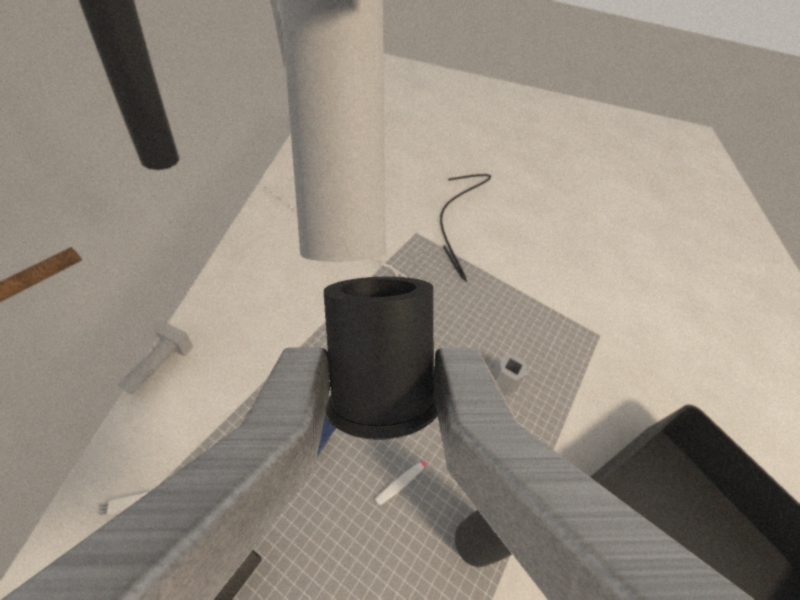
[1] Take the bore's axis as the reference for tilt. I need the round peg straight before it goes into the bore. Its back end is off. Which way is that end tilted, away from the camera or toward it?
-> Toward the camera.
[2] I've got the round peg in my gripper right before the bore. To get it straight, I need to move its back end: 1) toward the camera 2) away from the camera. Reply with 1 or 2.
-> 2
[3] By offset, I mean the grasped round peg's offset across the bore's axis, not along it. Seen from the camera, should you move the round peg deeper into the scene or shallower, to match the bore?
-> Deeper
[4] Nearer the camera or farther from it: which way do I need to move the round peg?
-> Farther from it.
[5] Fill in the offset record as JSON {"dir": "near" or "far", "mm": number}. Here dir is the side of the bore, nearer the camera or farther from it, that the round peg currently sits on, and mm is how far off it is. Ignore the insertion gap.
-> {"dir": "near", "mm": 16.3}
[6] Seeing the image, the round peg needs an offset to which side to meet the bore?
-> The right
